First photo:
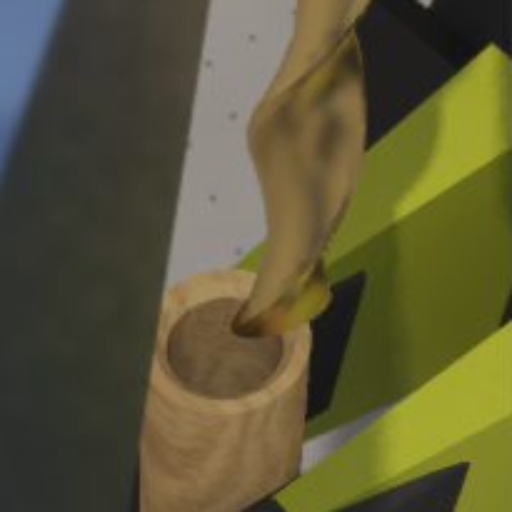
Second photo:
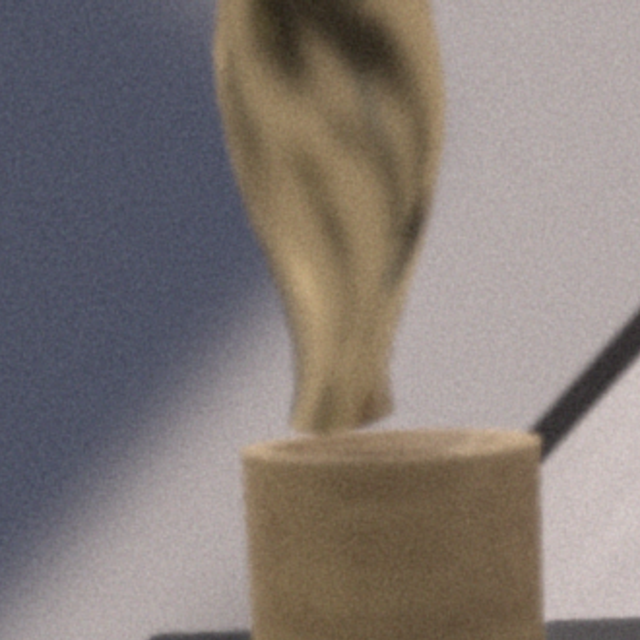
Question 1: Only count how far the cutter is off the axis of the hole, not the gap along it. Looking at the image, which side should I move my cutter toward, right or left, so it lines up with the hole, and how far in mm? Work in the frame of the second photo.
Right, 2.0 mm

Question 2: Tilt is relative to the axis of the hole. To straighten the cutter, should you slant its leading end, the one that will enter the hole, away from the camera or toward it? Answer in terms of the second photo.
toward

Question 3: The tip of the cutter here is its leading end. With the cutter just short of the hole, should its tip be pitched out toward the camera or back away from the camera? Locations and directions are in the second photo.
Out toward the camera

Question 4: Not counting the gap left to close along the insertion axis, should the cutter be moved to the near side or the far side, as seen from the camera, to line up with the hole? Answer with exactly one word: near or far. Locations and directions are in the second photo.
far

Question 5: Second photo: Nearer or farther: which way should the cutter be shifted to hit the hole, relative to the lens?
Farther
